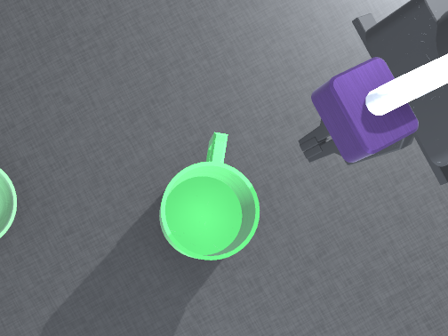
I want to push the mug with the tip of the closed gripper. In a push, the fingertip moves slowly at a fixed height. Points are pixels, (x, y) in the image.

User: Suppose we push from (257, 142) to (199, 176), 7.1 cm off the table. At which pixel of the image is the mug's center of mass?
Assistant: (206, 207)

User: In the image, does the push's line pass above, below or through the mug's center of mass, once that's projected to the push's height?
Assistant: Above it

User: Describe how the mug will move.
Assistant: It slides, and turns counterclockwise by about 25° (seen from above).
